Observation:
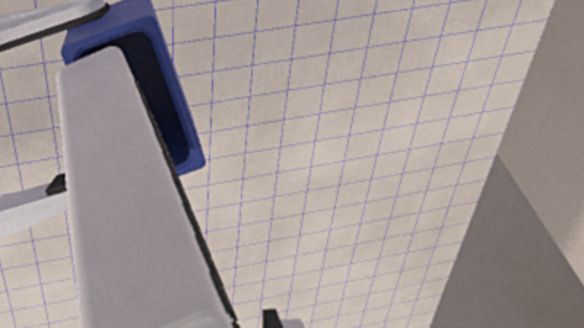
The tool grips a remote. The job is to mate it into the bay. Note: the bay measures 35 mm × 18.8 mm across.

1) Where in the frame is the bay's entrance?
x=135, y=109

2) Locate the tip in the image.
x=113, y=118

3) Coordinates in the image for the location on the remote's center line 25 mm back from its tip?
x=122, y=151

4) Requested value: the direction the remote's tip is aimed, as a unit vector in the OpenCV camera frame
[-0.16, -0.43, 0.89]

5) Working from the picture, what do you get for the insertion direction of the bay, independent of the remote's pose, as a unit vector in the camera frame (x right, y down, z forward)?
[-0.08, -0.39, 0.92]

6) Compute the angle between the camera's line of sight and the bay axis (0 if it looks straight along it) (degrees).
14

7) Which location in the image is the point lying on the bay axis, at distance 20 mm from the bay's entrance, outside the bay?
x=137, y=130

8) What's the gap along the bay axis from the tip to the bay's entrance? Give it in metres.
Can't tell exactly from nearly end-on: probably 0.0000 to 0.0220 m. A look from the side would settle it.

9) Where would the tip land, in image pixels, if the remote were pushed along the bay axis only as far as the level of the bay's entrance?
x=113, y=116

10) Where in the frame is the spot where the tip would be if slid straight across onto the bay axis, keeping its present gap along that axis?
x=135, y=110

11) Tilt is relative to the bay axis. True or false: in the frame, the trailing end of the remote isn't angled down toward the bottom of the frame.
False

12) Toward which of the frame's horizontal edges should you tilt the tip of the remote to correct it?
Toward the bottom edge

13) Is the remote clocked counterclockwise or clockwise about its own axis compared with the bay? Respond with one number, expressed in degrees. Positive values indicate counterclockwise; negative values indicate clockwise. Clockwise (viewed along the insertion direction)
+3

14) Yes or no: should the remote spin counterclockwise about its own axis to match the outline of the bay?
no

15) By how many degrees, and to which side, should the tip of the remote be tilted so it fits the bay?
5° to the right

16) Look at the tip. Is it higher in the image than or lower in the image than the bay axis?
lower

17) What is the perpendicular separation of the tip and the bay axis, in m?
0.0057
